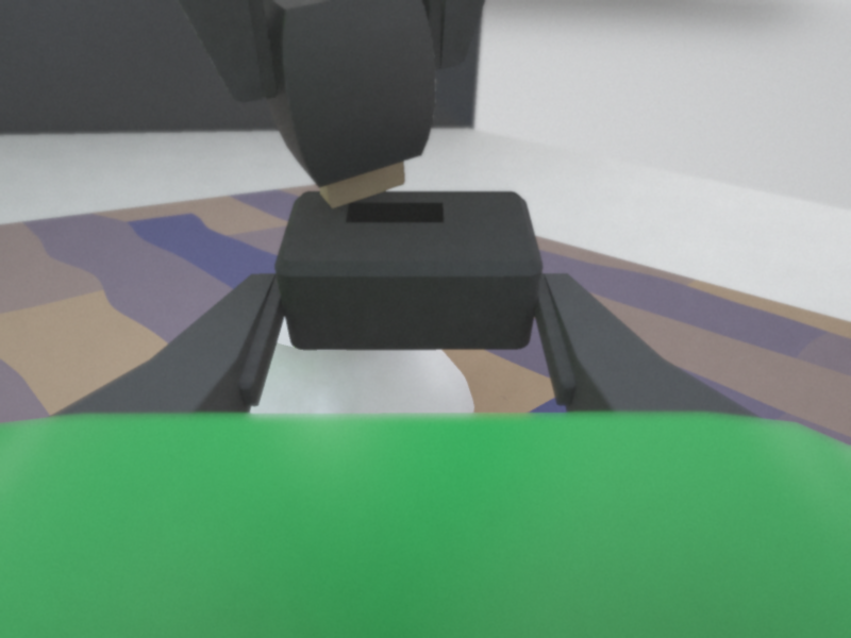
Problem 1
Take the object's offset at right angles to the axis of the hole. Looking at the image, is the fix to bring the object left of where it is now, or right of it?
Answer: The fix is to bring it right.

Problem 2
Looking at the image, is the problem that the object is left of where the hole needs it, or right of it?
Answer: It's left of it.

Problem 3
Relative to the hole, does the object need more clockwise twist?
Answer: Yes.

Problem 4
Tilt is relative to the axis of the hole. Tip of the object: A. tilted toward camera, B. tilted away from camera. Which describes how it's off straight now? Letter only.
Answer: B

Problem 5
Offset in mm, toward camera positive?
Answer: -5 mm

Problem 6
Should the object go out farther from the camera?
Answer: No

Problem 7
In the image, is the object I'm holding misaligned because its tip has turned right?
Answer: Yes

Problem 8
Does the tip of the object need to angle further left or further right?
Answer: Further left

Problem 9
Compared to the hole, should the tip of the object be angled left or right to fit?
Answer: Left.

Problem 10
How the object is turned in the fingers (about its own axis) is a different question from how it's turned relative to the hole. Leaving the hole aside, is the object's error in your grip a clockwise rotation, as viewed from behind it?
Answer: No
